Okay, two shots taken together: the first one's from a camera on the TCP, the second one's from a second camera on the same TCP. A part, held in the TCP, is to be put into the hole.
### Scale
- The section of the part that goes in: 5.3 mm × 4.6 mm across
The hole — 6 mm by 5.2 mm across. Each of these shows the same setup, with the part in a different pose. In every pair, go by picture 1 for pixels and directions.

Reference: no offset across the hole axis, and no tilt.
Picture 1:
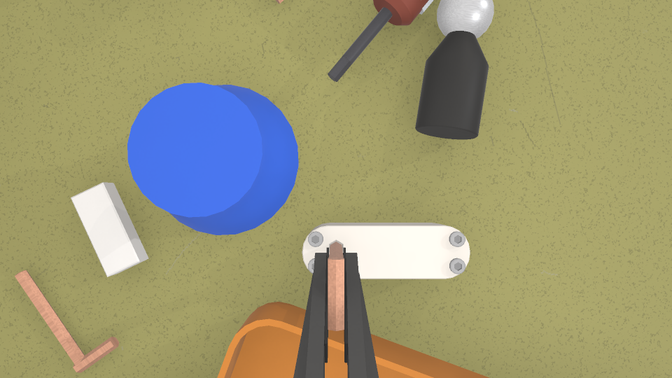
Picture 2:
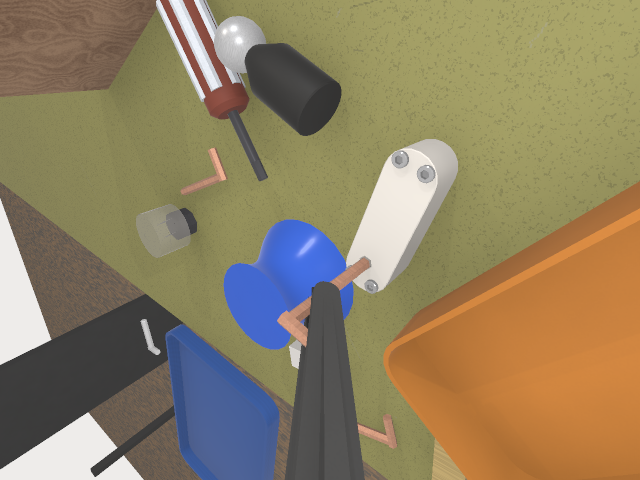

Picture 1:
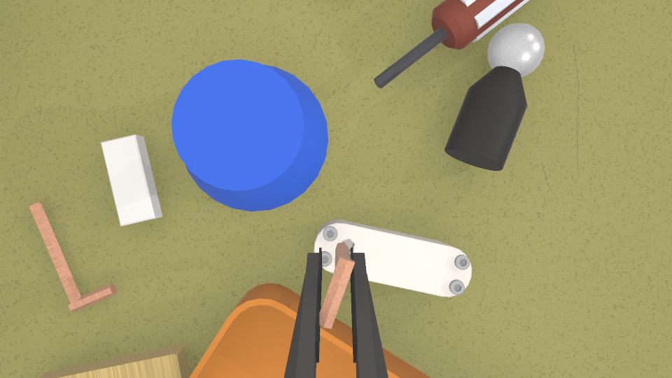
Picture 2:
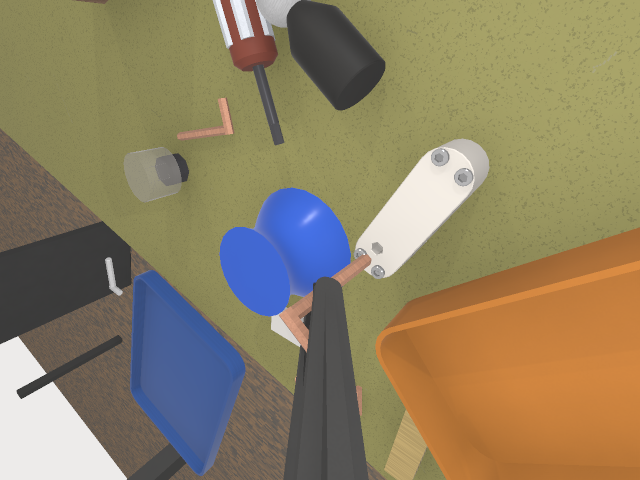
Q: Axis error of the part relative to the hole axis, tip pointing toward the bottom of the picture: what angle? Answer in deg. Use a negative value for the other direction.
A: 1
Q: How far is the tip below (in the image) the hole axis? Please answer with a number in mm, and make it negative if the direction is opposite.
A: -0.1
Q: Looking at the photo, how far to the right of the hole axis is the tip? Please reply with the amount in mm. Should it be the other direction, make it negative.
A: -2.7
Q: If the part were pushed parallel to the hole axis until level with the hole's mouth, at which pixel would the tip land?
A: (341, 245)

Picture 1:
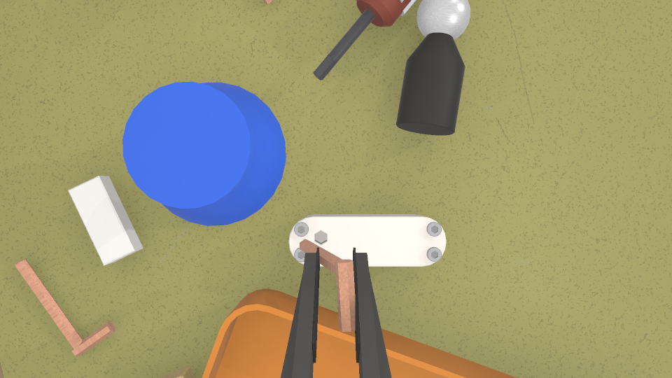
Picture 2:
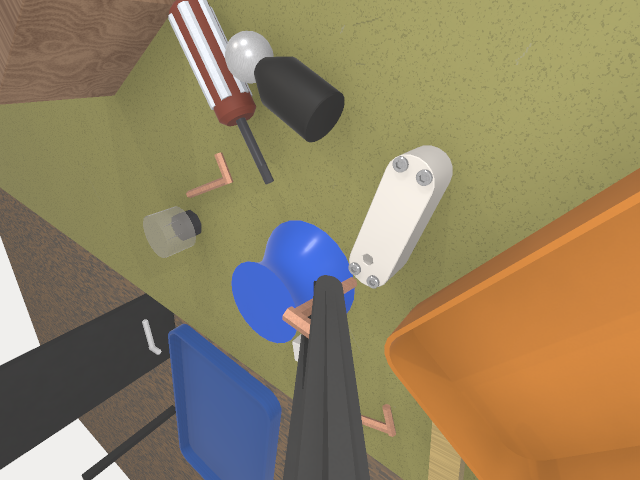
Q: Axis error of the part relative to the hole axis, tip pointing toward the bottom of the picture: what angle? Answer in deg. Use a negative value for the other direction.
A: -2
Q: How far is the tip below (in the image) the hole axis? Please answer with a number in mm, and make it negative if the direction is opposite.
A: 1.7
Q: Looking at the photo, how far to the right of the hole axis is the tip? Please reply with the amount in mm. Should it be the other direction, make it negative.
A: -5.9
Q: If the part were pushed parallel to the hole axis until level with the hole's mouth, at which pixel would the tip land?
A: (306, 241)
